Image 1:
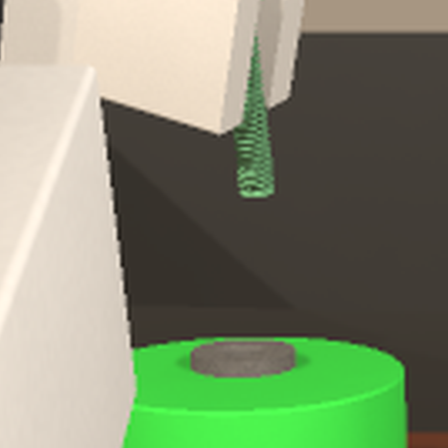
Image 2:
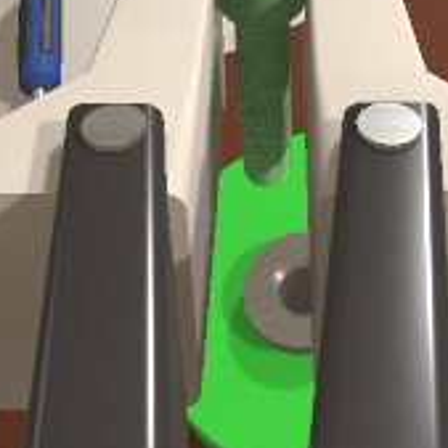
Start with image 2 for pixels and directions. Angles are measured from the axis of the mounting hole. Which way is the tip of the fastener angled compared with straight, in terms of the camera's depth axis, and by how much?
Away from the camera, 3°
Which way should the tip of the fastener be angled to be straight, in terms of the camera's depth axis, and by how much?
Toward the camera, 3°
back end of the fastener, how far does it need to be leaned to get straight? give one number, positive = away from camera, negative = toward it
+3°
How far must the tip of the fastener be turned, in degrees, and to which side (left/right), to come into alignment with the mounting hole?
10 degrees, right
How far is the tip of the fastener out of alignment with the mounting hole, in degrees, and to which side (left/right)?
10 degrees, left
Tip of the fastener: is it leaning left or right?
Left.
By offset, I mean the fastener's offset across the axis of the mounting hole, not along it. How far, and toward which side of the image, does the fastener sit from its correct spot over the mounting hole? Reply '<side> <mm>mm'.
right 1.1mm
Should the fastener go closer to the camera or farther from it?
Closer
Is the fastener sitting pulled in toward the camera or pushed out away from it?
Pushed out away from the camera, 3.1 mm.
